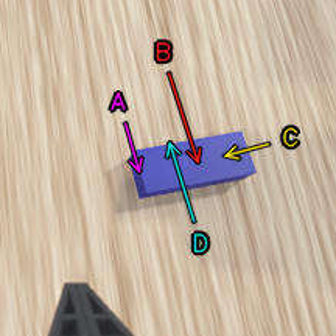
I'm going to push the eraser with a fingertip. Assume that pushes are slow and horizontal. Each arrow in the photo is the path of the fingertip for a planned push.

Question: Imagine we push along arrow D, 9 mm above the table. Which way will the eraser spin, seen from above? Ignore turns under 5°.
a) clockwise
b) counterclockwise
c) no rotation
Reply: a
